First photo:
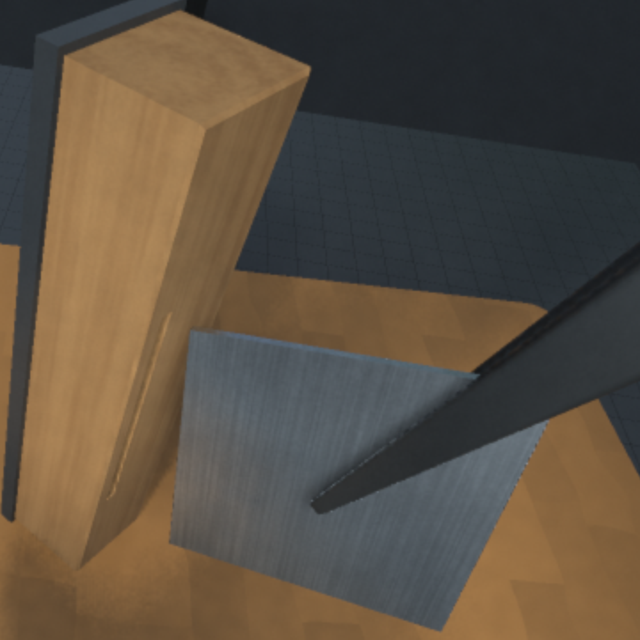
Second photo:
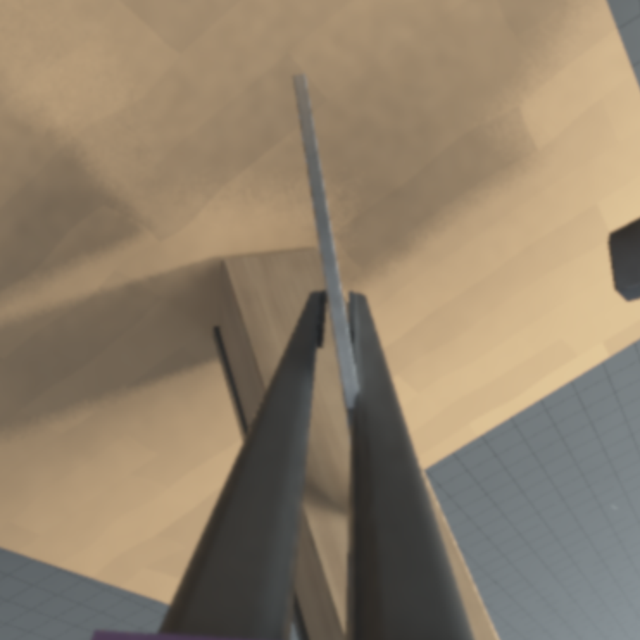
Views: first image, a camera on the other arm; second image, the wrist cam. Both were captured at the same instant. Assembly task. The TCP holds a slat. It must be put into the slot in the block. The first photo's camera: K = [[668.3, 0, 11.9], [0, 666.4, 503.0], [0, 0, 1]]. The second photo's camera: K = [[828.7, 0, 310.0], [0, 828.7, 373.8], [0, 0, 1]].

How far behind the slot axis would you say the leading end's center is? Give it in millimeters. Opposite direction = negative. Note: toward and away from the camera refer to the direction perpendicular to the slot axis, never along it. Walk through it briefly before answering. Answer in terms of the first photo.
The first photo: leading end at (179, 447), slot at (133, 421)
The second photo: leading end at (345, 386), slot at (380, 431)
Let g be the gap along the axis, d the offset away from the first photo's camera, and s the offset downward in the first photo
s ≈ -1.7 mm
In the first photo it looks 13.8 mm out along the axis: 0.95 g + 0.31 d = 13.8
In the second photo it looks -11.1 mm across the axis (right is positive): -0.94 d + 0.34 s = -11.1
Solving: g = 10.9 mm, d = 11.2 mm
Final answer: +11.2
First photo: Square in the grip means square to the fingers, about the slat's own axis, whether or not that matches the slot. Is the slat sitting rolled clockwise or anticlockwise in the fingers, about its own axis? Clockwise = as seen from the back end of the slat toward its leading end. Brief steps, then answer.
Across its leading end, its midline runs from (170, 539) to (191, 329)
Square in the fingers, that would run from (162, 551) to (200, 321)
So it's rolled about 11° anticlockwise
Final answer: anticlockwise
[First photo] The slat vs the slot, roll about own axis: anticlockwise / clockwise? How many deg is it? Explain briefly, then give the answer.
Across its leading end, its midline runs from (170, 539) to (191, 329)
Matched to the slot, that would run from (176, 529) to (183, 339)
So it's rolled about 8° clockwise
Final answer: 8 deg clockwise
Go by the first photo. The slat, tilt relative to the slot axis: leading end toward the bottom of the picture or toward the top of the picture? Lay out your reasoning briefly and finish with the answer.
Leading end at (179, 447)
50 mm back along its center line: (386, 500)
If it were straight, that would be at (345, 569)
The difference has a component of 80.7 px toward the top of the picture
At about 4.42 px/mm, that's 80.7 / 4.42 = 18.3 mm
Its back end leans asin(18.3 / 50) = 21° that way, so its leading end points toward the bottom of the picture
Final answer: down
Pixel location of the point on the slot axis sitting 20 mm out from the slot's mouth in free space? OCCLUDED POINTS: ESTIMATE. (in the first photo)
(195, 467)
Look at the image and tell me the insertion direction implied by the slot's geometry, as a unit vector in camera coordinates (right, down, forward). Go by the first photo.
[-0.70, -0.62, 0.37]
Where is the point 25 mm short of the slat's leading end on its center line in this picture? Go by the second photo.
(339, 342)
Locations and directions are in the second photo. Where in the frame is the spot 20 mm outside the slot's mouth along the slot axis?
(393, 379)
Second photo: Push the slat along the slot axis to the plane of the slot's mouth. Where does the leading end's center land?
(340, 414)
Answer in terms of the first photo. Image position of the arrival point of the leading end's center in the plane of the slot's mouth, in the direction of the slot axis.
(148, 424)
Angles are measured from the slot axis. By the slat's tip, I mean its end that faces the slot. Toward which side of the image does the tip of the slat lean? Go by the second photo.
Right
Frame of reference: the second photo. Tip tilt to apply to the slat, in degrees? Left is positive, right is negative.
+6°
